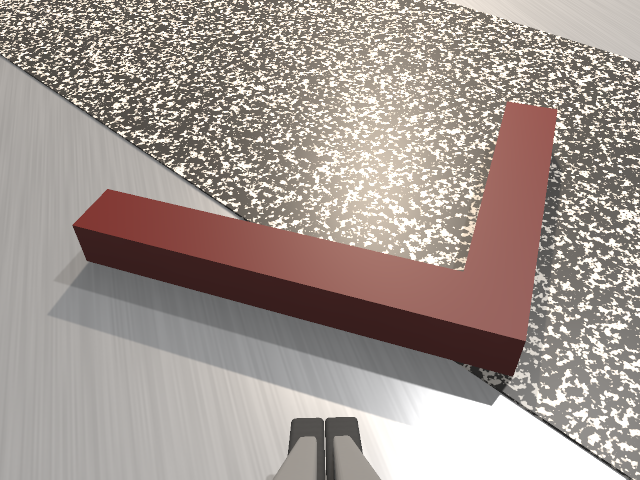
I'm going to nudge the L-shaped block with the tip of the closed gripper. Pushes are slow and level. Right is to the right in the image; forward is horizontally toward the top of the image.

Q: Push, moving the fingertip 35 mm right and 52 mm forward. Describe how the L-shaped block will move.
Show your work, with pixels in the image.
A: The push goes from (324, 439) to (436, 279).
In the image, it goes mostly up.
The center of mass is at (388, 239).
The push's line passes right of the center of mass.
Pushing up, right of the center of mass, turns it counterclockwise.
Answer: It slides, and turns counterclockwise by about 15° (seen from above).
